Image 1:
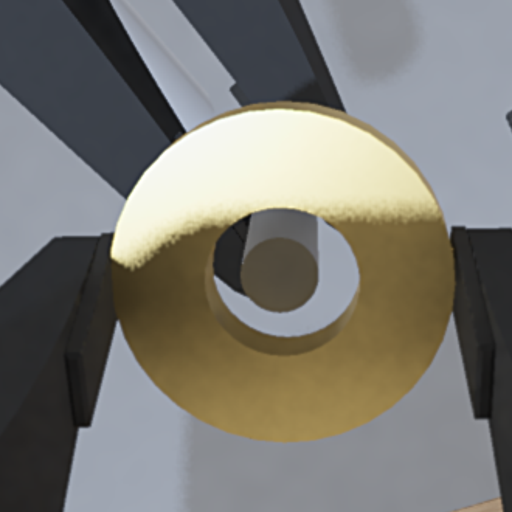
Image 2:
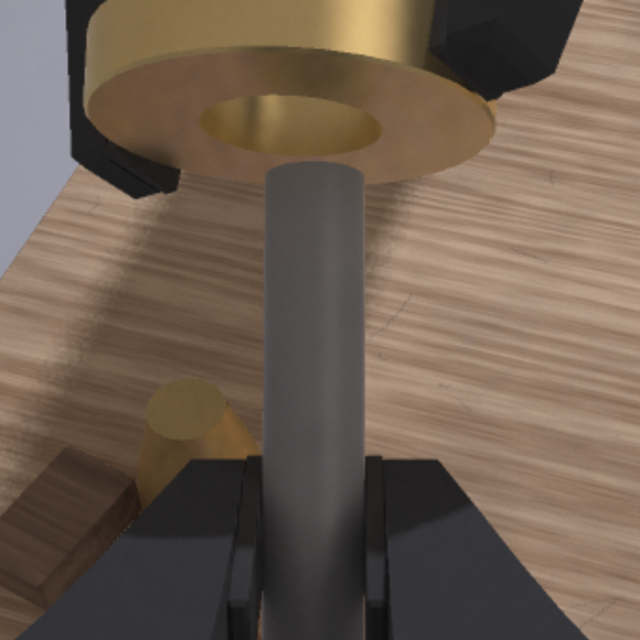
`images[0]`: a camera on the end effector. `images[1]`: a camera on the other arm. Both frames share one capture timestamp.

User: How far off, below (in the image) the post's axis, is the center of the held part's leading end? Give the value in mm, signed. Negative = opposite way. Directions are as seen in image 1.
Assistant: -2.0
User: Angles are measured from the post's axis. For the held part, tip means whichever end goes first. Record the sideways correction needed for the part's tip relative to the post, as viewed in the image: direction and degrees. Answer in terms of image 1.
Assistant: Left, 3°
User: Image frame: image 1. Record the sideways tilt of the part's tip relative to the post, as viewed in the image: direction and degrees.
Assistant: Right, 3°
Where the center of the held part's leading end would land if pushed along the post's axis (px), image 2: (290, 173)
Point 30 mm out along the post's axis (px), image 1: (271, 372)
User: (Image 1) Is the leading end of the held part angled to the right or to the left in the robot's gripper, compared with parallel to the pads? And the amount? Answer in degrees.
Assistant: 3 degrees right
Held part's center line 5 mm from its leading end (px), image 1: (282, 279)
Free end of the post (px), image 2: (314, 178)
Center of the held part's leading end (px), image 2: (290, 127)
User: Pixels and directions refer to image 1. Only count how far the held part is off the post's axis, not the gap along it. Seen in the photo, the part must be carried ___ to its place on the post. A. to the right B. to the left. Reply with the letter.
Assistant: B
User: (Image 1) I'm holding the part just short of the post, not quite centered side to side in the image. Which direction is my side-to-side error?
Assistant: Rightward.
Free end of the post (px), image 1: (279, 275)
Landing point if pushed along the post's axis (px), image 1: (287, 256)
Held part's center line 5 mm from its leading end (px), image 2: (293, 67)
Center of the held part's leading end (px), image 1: (286, 266)
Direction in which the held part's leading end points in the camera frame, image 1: [0.04, -0.29, 0.96]
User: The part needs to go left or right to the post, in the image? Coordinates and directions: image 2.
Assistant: Right
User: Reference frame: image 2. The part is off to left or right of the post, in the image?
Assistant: Left
